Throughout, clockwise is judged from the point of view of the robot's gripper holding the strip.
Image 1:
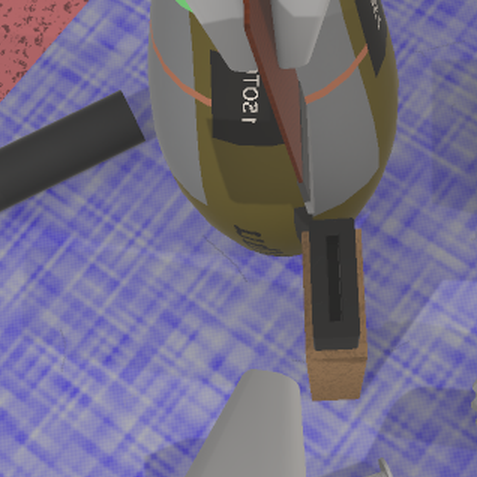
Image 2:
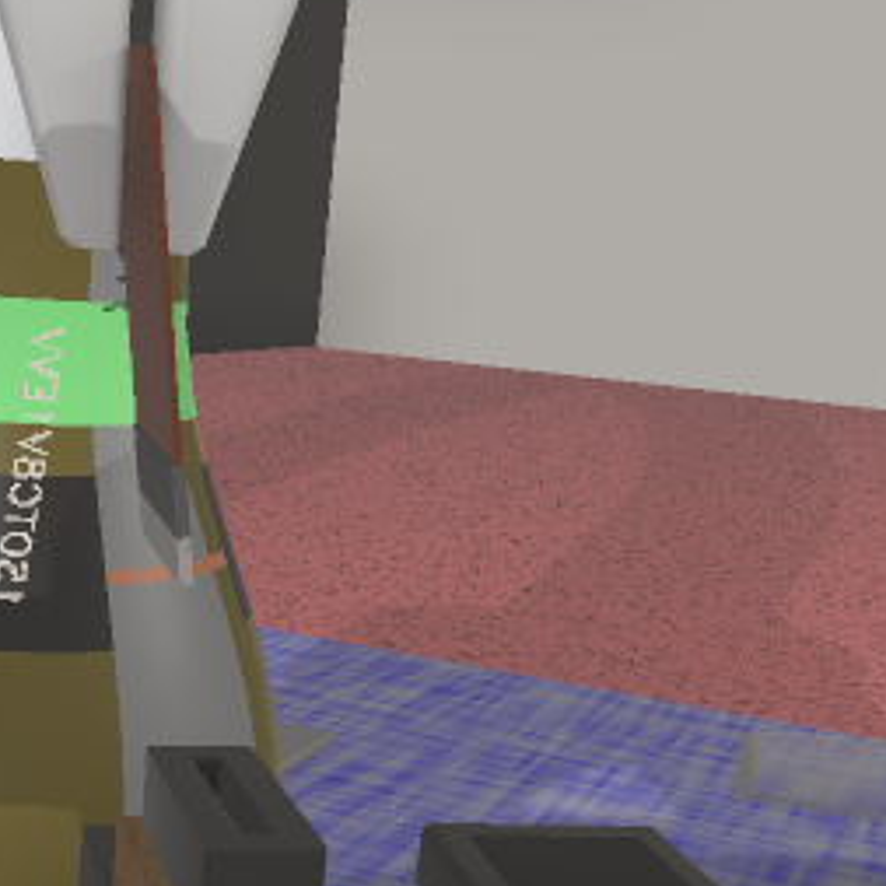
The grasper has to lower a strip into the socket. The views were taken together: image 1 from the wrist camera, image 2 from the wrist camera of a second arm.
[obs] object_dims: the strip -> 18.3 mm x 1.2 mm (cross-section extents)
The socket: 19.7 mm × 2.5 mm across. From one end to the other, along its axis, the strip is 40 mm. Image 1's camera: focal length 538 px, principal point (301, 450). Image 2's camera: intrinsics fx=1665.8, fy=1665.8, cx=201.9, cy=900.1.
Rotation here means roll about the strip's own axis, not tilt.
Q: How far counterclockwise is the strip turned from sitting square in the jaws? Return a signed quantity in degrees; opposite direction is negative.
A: 0
